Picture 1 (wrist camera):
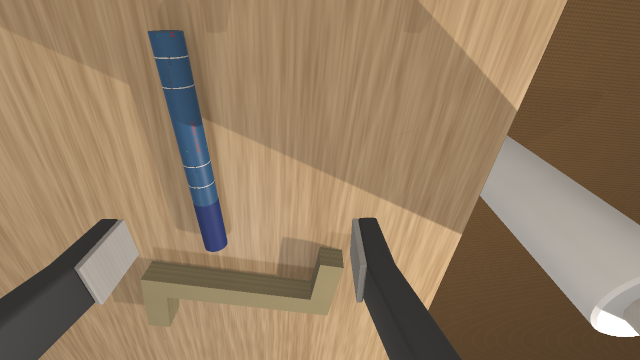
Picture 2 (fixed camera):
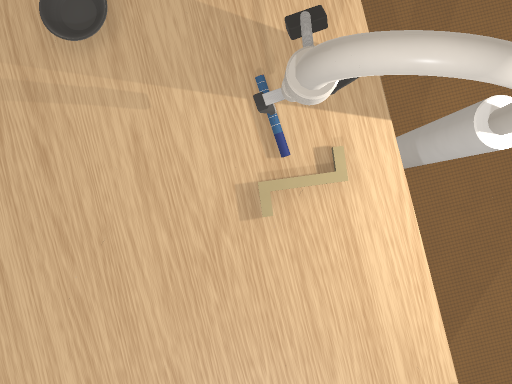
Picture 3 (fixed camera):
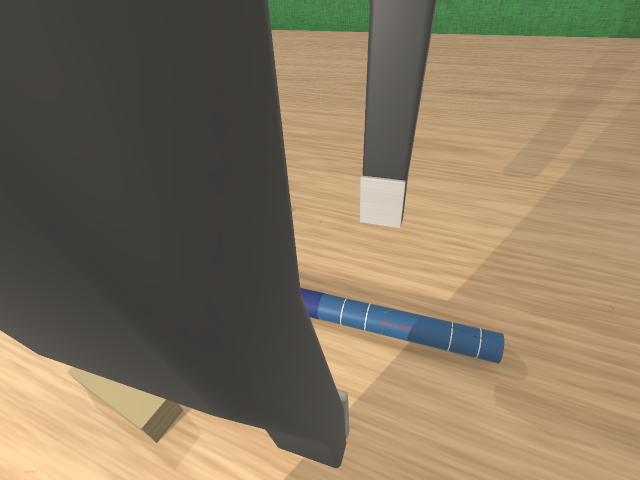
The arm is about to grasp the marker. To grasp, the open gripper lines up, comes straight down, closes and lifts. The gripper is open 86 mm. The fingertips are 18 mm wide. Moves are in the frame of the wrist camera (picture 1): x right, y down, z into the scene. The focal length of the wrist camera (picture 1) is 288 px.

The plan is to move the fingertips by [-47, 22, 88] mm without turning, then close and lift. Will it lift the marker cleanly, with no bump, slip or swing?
No.

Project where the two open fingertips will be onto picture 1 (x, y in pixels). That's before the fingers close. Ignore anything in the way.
[148, 243] and [271, 242]

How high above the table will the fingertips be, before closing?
16 mm
